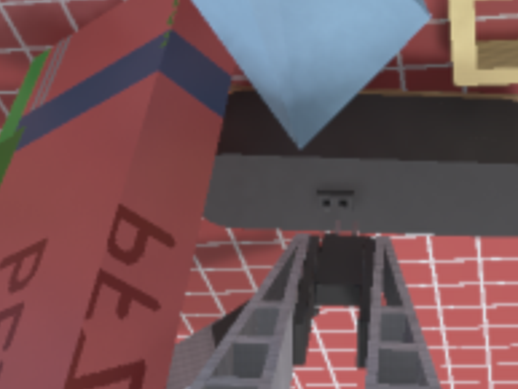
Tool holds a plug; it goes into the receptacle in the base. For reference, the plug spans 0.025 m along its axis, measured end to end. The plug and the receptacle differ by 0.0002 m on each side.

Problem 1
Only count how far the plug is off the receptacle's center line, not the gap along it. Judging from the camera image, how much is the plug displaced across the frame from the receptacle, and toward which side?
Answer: 3 mm toward the right

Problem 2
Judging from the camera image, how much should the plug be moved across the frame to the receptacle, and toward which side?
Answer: 3 mm toward the left

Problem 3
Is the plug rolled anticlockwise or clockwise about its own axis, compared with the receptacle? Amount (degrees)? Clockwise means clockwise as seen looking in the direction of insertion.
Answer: Hard to tell from this view: probably between 29.0° clockwise and 9.0° anticlockwise. I'd look again from closer, or from another side.

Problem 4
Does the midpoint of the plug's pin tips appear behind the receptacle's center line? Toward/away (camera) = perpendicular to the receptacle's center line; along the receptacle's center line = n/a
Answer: no

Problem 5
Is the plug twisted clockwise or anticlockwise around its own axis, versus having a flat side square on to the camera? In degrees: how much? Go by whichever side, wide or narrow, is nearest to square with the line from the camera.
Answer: Hard to tell from this view: probably between 6.0° clockwise and 33.0° anticlockwise. I'd look again from closer, or from another side.

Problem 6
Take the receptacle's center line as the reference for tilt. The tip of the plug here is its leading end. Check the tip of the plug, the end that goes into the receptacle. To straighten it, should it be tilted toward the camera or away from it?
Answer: Toward the camera

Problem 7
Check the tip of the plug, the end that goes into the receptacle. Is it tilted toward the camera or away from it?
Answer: Away from it

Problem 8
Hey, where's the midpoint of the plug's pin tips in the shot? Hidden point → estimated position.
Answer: [347, 222]

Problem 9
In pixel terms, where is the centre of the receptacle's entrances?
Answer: [335, 203]

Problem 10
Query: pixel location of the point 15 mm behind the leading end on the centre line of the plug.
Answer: [341, 264]

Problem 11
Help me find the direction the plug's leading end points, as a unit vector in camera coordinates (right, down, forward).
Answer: [0.03, -0.26, 0.97]

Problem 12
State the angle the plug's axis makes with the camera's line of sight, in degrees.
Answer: 29.4

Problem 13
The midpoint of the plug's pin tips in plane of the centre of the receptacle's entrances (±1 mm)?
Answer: no

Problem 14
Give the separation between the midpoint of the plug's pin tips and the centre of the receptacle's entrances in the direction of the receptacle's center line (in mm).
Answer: 11

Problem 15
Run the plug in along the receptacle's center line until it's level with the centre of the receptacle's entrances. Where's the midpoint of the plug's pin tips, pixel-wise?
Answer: [350, 186]

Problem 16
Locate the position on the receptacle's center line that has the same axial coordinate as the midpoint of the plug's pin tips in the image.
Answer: [331, 240]
